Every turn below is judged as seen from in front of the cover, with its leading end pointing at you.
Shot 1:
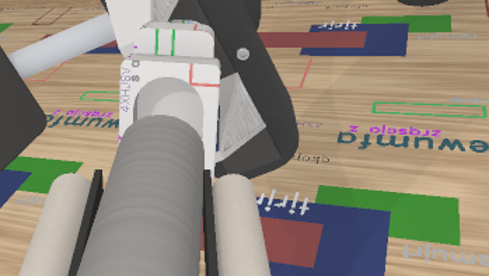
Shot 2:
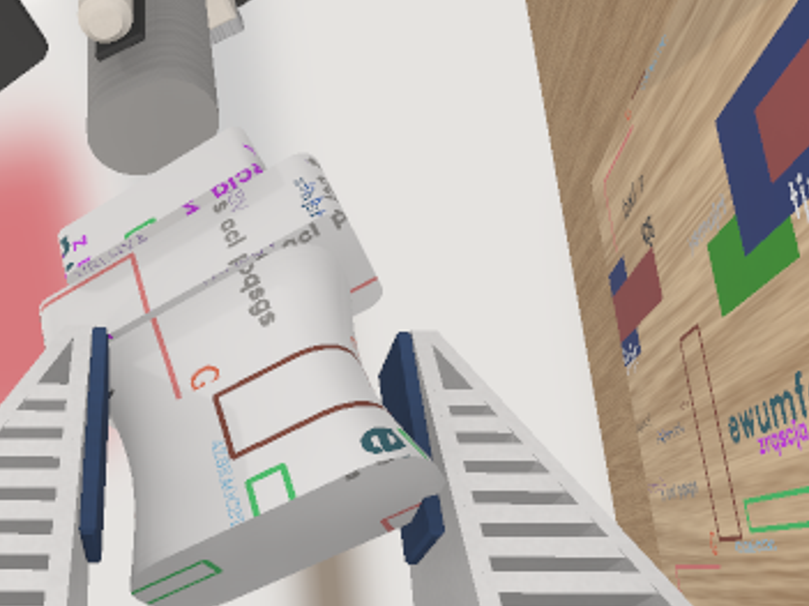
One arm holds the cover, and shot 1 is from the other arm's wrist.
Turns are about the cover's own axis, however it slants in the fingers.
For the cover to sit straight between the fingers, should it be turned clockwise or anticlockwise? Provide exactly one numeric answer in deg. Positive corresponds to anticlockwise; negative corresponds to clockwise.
30
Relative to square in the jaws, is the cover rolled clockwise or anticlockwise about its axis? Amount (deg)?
clockwise, 30°
